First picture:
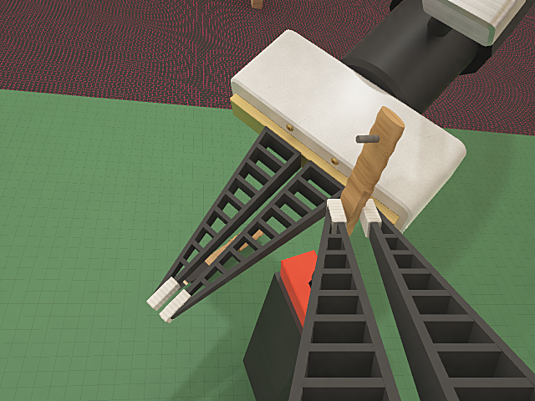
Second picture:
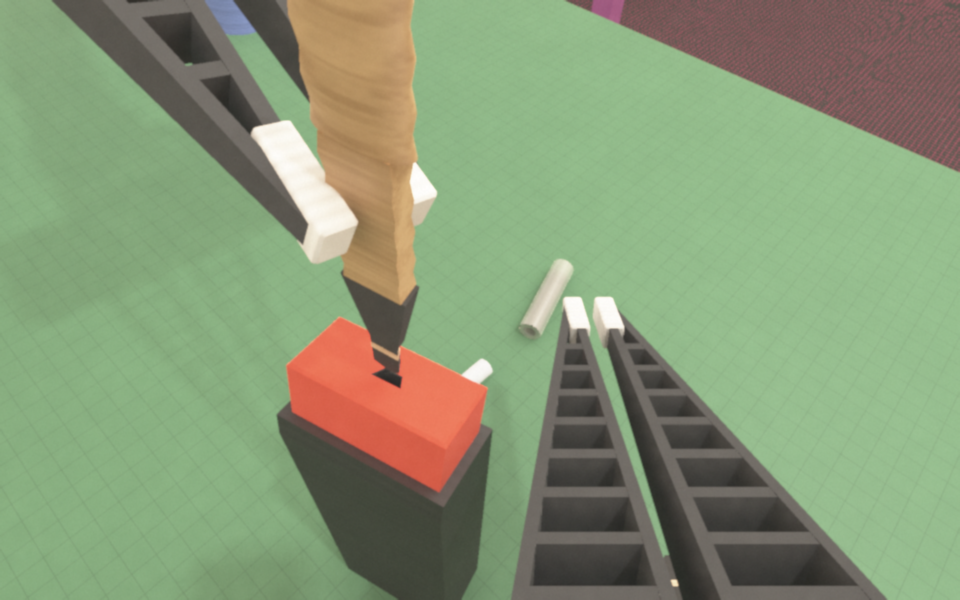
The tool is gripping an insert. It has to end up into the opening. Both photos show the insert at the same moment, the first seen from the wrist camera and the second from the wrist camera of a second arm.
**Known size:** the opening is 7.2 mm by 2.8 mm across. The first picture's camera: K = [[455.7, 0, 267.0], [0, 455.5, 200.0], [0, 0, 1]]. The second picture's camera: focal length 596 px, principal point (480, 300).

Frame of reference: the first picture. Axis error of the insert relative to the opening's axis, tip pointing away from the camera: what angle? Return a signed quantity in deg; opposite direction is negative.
-13.8

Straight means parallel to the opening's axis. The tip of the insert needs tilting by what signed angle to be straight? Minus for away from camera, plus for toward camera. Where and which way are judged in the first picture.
-13.8°

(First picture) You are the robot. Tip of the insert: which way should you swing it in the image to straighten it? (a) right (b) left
a

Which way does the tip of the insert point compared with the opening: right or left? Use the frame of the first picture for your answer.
Left

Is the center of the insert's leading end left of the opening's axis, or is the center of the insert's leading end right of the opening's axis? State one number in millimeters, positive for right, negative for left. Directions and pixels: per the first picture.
0
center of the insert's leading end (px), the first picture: (313, 283)
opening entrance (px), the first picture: (313, 285)
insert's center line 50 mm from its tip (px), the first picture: (348, 210)
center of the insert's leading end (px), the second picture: (390, 368)
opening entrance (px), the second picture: (389, 376)
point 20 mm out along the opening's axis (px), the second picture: (392, 309)
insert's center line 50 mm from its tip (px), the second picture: (373, 222)
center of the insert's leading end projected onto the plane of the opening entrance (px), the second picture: (390, 376)
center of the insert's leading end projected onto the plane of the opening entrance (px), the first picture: (312, 285)

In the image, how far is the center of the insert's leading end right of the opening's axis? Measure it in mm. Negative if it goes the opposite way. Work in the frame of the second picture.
0

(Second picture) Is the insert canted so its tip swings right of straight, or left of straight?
Right

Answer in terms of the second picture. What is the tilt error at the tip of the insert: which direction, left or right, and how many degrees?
Right, 3.7°
